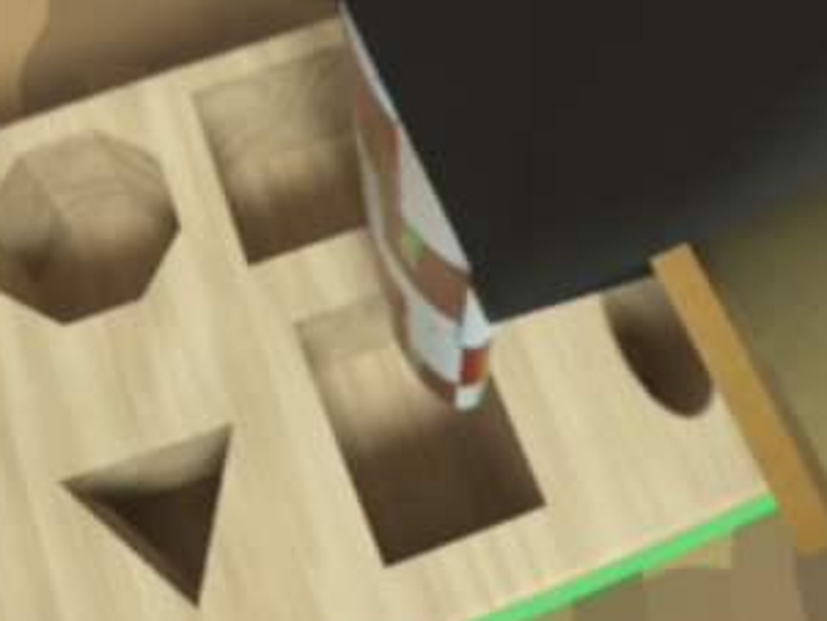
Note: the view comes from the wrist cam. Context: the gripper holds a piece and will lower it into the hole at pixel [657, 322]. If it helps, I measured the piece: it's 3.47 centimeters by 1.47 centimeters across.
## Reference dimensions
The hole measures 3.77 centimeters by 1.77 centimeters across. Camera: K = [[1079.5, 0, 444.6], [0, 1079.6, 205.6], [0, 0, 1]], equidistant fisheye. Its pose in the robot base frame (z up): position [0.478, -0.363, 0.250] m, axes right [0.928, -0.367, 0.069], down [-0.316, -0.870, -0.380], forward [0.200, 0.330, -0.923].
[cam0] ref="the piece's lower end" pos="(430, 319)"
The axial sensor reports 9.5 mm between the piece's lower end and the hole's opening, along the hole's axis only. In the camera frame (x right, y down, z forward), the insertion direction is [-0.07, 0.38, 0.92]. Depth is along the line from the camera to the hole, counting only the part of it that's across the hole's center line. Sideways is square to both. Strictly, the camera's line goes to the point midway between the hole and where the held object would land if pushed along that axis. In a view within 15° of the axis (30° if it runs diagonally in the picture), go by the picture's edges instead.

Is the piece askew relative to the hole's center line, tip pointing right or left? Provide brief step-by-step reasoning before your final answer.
Tip at (430, 319)
50 mm back along its center line: (431, 204)
If it were straight, that would be at (452, 211)
The difference has a component of 21.5 px left
At about 7.56 px/mm, that's 21.5 / 7.56 = 2.8 mm
Its top leans asin(2.8 / 50) = 3° that way, so its tip points right
Answer: Right
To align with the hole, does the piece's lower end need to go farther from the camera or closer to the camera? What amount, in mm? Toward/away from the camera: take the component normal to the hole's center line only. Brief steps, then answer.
Tip at (430, 319), hole at (657, 322)
Gap along the axis ≈ 9.5 mm
Pushed straight in, it lands at (427, 333)
Its miss has a component of 123.7 px closer to the camera
Scale that way ≈ 5.14 px/mm
Offset = 123.7 / 5.14 = 24.1 mm
Answer: 24.1 mm farther
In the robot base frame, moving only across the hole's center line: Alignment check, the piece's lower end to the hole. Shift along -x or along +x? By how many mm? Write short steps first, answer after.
Move right ≈ 36.1 mm, along [0.62, -0.79, 0.00]
Move farther from the camera ≈ 24.1 mm, along [0.79, 0.62, 0.00]
x: 36.1 × 0.62 + 24.1 × 0.79 = 41.4 mm
Answer: 41.4 mm +x
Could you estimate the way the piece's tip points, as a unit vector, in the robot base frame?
[0.04, -0.04, -1.00]
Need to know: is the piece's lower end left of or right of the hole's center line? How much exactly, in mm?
36.1 mm left
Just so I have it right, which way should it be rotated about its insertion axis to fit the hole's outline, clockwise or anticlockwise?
Clockwise
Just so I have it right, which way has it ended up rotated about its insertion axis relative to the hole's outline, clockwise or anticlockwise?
Anticlockwise
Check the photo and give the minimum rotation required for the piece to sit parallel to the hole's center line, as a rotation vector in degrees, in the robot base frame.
[2, 3, 0]
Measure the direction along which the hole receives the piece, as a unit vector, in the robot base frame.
[0.00, 0.00, -1.00]
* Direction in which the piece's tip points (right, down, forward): [-0.01, 0.40, 0.92]
